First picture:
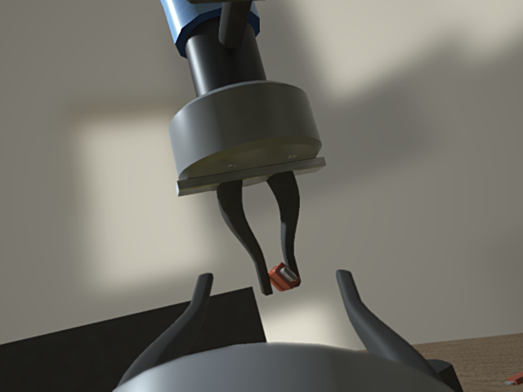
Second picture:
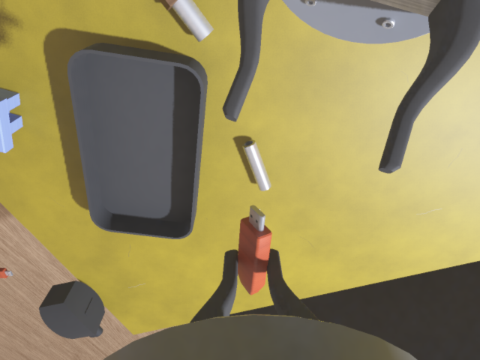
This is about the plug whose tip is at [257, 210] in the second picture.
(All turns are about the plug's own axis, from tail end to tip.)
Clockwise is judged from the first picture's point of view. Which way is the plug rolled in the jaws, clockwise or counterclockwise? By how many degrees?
Counterclockwise, 31°
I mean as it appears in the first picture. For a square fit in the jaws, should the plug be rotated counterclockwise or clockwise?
Clockwise
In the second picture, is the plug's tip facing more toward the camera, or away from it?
Toward
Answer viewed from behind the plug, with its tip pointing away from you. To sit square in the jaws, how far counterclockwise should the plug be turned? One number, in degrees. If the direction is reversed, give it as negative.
31
